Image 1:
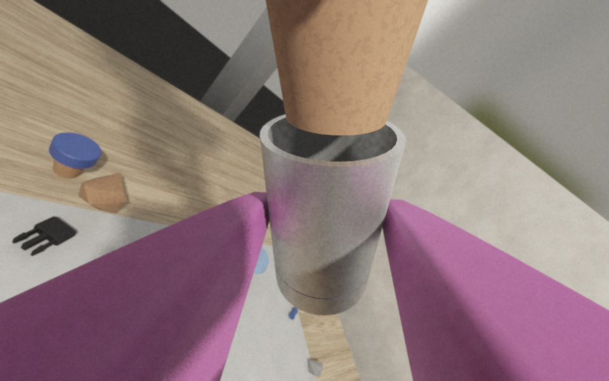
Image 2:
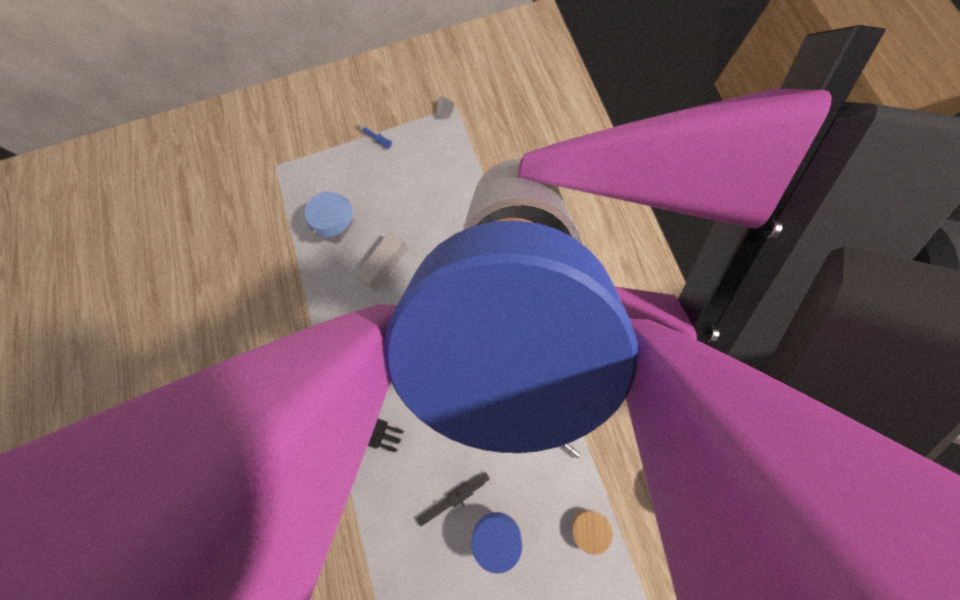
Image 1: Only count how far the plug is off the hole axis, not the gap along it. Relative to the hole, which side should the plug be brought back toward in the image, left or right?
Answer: Left
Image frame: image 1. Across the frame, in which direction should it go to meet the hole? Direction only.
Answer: left
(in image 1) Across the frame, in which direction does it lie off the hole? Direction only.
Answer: right
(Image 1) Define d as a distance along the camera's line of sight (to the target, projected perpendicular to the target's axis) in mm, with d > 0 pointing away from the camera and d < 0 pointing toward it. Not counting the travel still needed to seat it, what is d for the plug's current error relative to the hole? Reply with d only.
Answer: 2
